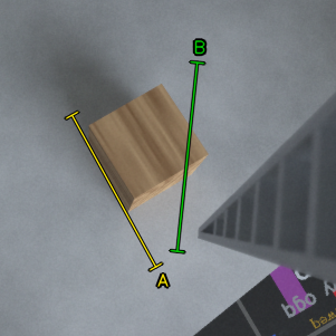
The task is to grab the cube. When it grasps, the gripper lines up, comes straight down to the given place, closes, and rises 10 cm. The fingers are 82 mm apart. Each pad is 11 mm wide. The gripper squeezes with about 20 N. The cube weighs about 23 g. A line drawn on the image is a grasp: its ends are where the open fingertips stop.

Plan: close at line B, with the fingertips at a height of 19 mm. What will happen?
It slips out as the fingers close.
